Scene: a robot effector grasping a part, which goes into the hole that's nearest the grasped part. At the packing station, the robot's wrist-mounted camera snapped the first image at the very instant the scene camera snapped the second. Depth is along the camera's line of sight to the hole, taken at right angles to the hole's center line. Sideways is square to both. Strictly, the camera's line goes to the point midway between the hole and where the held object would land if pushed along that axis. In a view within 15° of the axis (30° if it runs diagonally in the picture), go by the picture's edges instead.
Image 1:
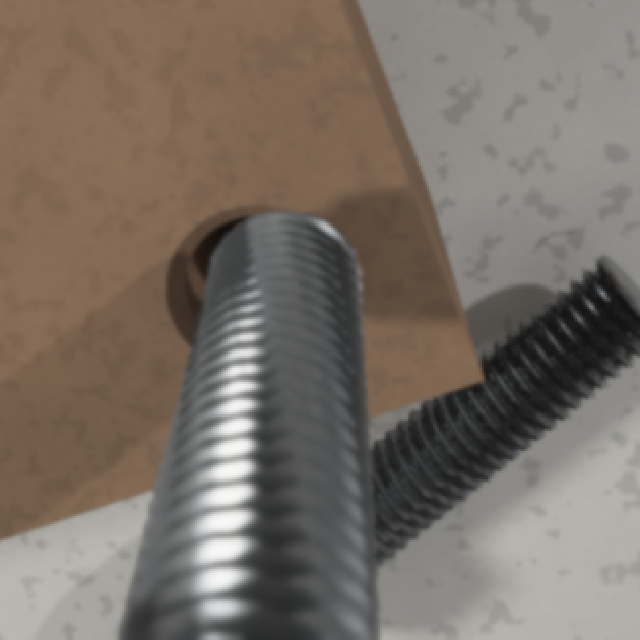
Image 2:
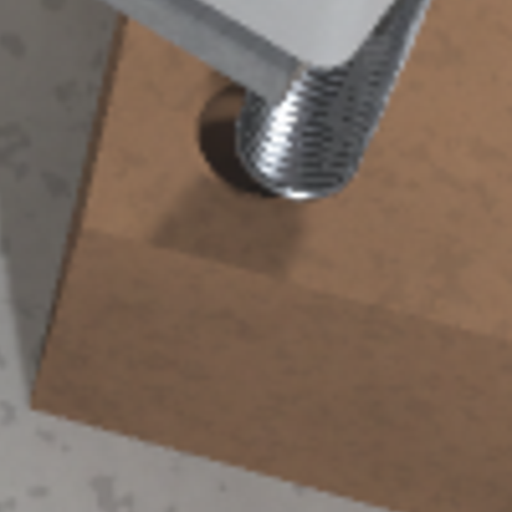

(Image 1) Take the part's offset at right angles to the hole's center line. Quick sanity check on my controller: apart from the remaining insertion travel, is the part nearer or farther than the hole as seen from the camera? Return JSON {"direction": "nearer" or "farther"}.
{"direction": "nearer"}
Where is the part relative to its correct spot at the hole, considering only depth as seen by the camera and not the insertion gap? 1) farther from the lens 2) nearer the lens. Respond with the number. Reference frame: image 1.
2
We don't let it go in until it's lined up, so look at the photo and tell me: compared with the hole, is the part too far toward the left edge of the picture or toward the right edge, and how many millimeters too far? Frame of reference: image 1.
Toward the right edge, 2.9 mm
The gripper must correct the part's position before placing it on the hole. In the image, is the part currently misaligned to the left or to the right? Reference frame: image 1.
To the right
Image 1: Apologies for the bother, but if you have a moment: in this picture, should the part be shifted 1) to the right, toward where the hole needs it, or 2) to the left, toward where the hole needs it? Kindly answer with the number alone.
2
